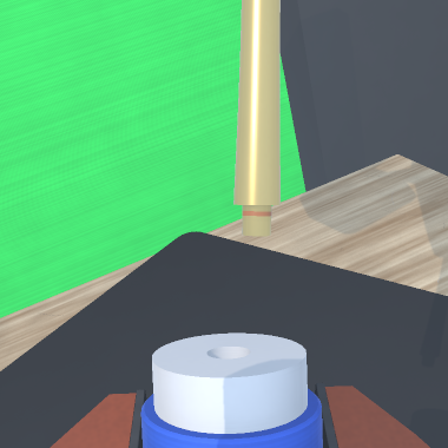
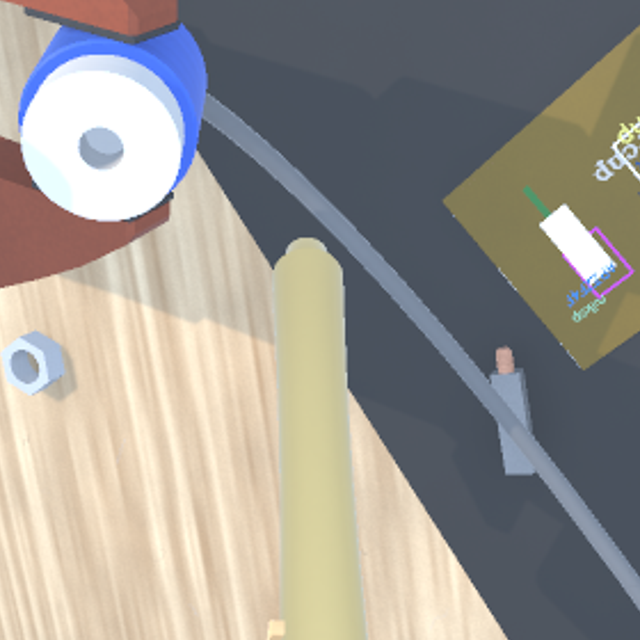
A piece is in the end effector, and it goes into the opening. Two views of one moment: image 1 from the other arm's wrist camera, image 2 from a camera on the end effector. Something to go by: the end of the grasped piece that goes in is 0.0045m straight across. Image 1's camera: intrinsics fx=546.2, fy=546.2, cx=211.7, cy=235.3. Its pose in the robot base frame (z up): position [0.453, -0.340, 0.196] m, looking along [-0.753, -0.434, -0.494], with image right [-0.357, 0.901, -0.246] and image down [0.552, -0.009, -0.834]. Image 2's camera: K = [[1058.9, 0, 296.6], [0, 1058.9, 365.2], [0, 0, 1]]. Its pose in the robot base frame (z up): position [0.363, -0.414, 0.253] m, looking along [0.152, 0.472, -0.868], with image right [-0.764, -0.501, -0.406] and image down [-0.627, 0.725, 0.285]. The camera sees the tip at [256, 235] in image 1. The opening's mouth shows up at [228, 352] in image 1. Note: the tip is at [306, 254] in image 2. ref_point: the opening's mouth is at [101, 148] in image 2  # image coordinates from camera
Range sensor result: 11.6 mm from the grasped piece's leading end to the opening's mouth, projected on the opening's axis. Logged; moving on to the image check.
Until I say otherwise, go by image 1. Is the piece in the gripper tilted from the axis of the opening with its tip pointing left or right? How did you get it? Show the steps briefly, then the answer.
Tip at [256, 235]
30 mm back along its center line: [260, 37]
If it were straight, that would be at [249, 37]
The difference has a component of 11.1 px right
At about 6.65 px/mm, that's 11.1 / 6.65 = 1.7 mm
Its back end leans asin(1.7 / 30) = 3° that way, so its tip points left
So: Left
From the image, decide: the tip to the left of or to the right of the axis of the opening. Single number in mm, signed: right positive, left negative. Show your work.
Tip at [256, 235], opening at [228, 352]
Gap along the axis ≈ 11.6 mm
Pushed straight in, it lands at [259, 309]
Its miss has a component of 31.3 px right
Scale that way ≈ 7.41 px/mm
Offset = 31.3 / 7.41 = 4.2 mm
So: 4.2
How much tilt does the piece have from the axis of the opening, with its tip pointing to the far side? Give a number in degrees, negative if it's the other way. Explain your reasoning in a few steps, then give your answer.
If it were straight, the piece would be seen about 86° from end-on
It's seen about 87° from end-on
Its back end leans 87 - 86 = 1° to the far side, so its tip points to the near side
So: -1
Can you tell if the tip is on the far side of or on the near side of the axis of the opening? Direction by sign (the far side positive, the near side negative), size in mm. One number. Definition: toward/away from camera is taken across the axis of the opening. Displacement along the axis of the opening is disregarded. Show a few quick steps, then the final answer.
Image 1: tip at [256, 235], opening at [228, 352]
Image 2: tip at [306, 254], opening at [101, 148]
Let g be the gap along the axis, d the offset away from image 1's camera, and s the offset to the right in image 1
s ≈ 4.2 mm
In image 1 it looks 17.5 mm out along the axis: 0.96 g + 0.28 d - 0.01 s = 17.5
In image 2 it looks 23.4 mm across the axis (right is positive): 0.96 d + 0.29 s = 23.4
Solving: g = 11.5 mm, d = 23.1 mm
So: 23.1
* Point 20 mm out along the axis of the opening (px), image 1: [221, 176]
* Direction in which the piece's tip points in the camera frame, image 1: [-0.01, 1.00, 0.06]
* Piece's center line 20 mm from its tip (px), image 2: [311, 369]
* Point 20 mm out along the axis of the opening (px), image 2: [71, 229]
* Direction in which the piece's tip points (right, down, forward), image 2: [-0.02, -0.60, 0.80]
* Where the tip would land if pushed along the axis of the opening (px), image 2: [304, 207]
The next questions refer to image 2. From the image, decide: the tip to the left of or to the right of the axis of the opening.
Right
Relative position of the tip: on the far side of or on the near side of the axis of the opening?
Far side
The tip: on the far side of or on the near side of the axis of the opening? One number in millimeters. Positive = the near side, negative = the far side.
-3.0
